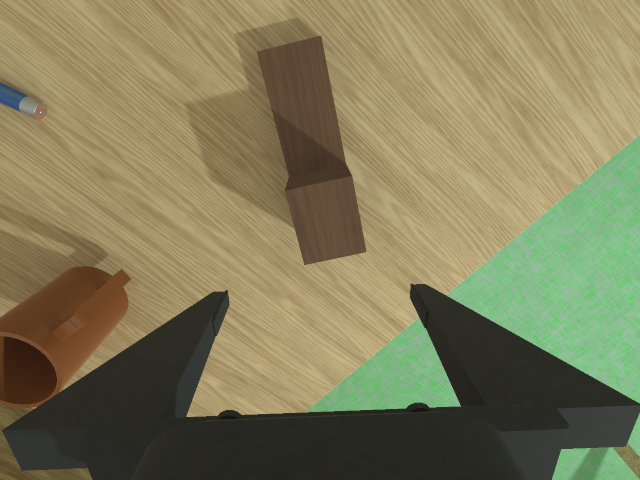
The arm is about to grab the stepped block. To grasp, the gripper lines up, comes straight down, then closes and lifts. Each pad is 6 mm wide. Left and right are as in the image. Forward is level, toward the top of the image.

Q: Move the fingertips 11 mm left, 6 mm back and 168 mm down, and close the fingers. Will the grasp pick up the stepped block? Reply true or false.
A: false

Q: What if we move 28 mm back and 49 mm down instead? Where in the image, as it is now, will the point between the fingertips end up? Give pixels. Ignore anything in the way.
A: (317, 293)

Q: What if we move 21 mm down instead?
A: (318, 267)

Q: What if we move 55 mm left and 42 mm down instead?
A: (199, 248)

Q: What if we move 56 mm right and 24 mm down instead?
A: (449, 262)

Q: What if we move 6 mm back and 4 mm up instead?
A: (319, 314)

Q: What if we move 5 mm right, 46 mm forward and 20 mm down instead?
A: (333, 155)

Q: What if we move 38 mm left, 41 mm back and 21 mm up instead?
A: (210, 430)

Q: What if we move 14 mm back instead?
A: (319, 325)
